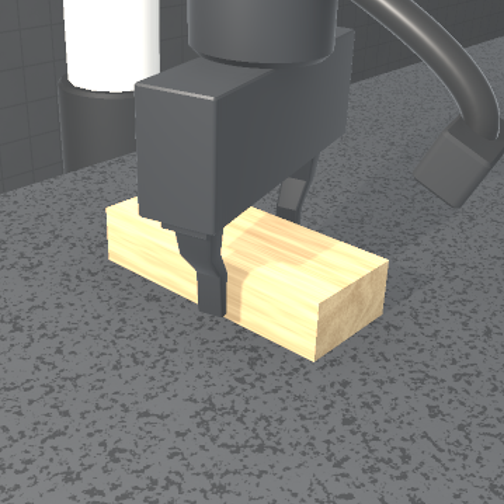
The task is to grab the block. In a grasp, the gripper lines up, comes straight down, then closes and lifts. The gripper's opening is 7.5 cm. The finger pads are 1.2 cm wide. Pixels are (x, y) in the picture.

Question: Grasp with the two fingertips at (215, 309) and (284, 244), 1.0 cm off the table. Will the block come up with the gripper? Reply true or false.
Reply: true
